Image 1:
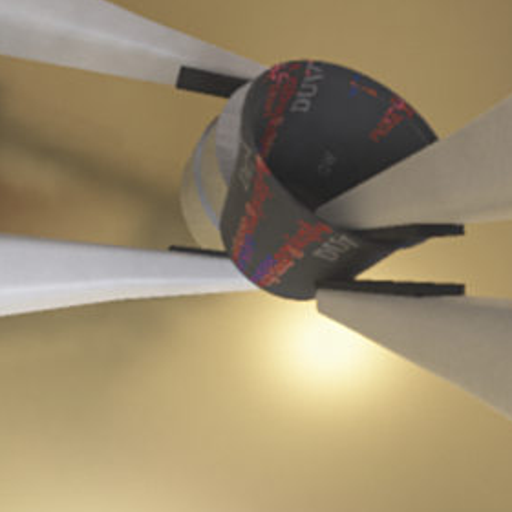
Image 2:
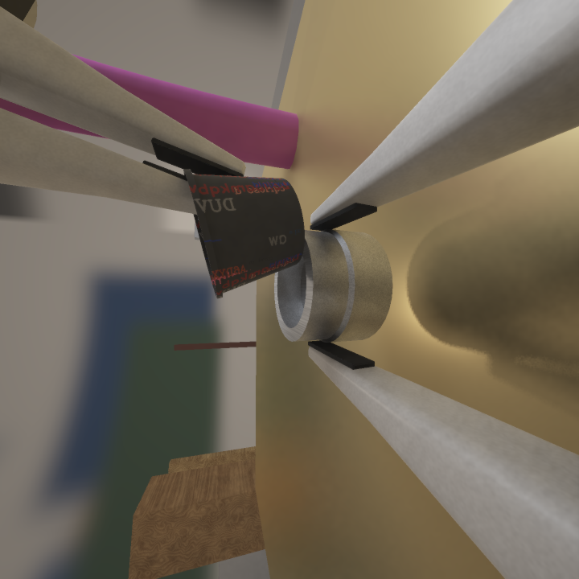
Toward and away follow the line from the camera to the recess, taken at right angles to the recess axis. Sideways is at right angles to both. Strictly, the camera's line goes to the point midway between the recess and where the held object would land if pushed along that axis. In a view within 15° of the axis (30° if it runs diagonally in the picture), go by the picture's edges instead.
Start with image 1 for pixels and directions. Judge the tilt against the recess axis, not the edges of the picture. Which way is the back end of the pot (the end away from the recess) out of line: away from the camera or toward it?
Away from the camera

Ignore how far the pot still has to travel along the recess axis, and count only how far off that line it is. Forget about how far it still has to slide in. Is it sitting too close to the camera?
Yes

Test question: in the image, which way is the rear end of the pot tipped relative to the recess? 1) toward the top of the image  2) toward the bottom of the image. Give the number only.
1

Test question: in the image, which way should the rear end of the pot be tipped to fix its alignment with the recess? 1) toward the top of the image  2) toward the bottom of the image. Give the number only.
2

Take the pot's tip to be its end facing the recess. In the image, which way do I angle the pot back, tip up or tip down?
Tip up

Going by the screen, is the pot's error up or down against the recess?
The error is down on the screen.
